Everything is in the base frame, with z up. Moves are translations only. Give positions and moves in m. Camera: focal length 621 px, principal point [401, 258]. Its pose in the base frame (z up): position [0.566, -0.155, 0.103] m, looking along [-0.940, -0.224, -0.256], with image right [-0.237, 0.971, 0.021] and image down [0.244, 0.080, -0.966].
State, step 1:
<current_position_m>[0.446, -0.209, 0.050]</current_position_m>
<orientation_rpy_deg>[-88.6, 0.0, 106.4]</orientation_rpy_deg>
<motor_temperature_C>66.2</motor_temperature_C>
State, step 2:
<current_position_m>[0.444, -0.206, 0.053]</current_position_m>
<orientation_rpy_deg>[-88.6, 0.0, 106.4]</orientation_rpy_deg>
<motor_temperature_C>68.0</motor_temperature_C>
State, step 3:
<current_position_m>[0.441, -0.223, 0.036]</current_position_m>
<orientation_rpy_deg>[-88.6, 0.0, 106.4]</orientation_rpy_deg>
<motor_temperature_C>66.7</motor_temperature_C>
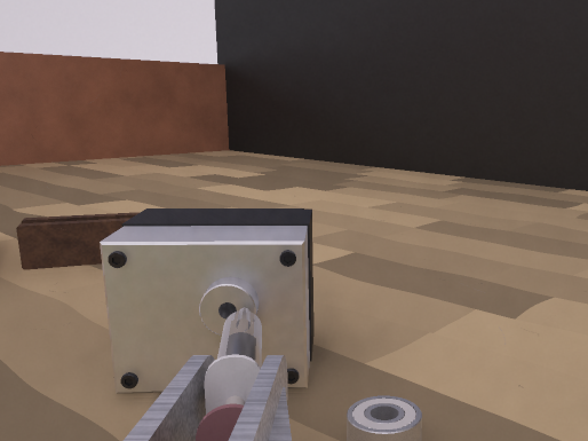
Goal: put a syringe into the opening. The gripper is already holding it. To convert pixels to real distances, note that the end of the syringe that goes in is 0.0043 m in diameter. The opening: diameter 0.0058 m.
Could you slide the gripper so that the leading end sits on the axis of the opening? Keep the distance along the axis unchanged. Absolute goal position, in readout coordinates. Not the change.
[0.443, -0.228, 0.036]
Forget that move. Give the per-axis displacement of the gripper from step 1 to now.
[-0.005, -0.014, -0.014]
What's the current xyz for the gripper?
[0.441, -0.223, 0.036]
